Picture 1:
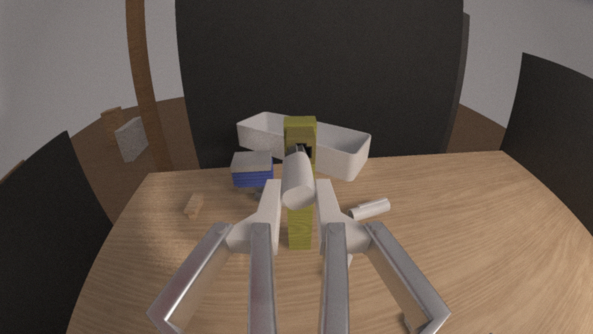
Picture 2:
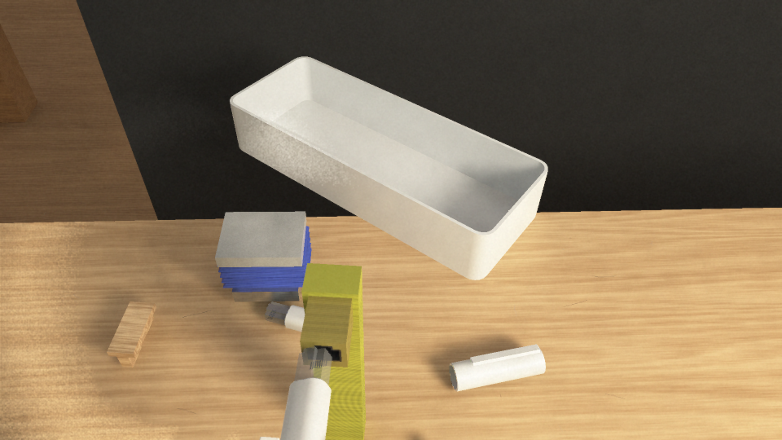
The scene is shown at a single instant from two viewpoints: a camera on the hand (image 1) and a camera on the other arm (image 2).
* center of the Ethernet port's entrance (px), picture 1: [301, 152]
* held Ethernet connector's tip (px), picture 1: [295, 152]
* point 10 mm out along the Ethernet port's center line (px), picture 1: [301, 160]
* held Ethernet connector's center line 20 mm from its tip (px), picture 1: [296, 167]
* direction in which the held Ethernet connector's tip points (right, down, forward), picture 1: [-0.03, -0.47, 0.88]
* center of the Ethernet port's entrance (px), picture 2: [324, 354]
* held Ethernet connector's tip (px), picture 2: [315, 354]
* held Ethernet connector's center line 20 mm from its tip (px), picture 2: [308, 399]
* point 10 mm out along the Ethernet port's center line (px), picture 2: [320, 376]
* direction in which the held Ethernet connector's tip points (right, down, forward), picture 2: [0.03, -0.67, 0.74]
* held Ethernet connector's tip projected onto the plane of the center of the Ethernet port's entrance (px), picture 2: [315, 353]
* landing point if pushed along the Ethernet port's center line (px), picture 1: [295, 151]

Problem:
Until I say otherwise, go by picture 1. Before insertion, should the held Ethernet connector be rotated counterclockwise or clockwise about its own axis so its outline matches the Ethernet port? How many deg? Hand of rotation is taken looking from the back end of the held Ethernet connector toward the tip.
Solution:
23 degrees clockwise

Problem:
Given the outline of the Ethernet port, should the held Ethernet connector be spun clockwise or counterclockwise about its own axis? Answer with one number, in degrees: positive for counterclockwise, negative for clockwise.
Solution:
-23

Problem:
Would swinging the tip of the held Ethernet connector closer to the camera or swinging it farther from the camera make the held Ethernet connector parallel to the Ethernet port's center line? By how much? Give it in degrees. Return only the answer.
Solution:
4 degrees closer

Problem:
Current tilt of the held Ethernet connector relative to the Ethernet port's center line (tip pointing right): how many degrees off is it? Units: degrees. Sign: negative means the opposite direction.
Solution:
-1
